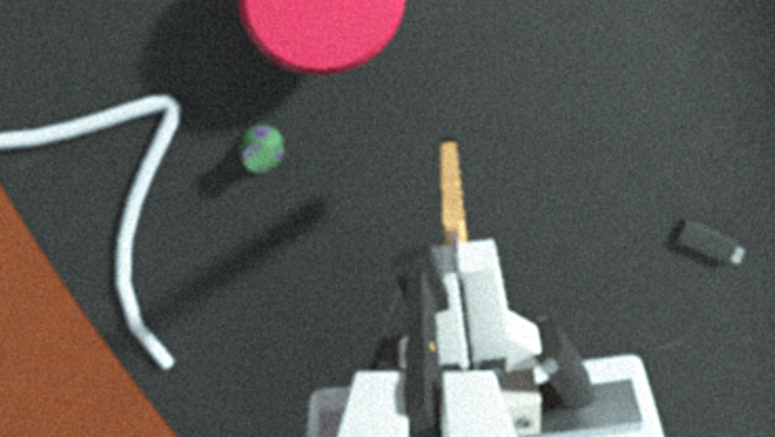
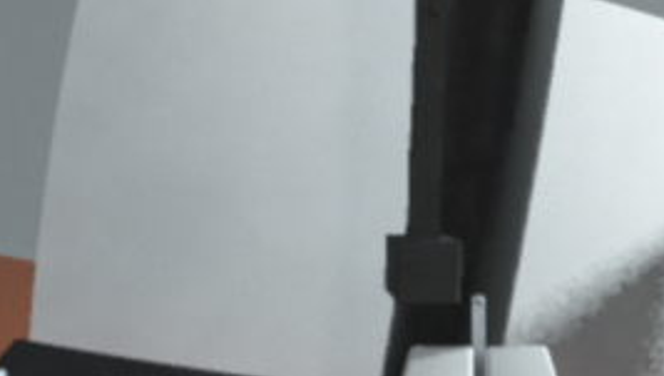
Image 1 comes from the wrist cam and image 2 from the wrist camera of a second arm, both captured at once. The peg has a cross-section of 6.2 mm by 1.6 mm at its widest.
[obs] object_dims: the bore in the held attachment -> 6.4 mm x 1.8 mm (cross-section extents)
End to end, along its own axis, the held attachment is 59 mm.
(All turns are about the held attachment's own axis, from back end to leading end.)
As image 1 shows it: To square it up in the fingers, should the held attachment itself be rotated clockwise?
Yes

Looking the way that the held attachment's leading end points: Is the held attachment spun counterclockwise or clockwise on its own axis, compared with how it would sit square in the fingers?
Counterclockwise

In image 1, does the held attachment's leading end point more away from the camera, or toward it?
Away

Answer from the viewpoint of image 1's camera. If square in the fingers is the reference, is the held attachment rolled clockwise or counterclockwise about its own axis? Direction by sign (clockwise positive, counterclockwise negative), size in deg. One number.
-20
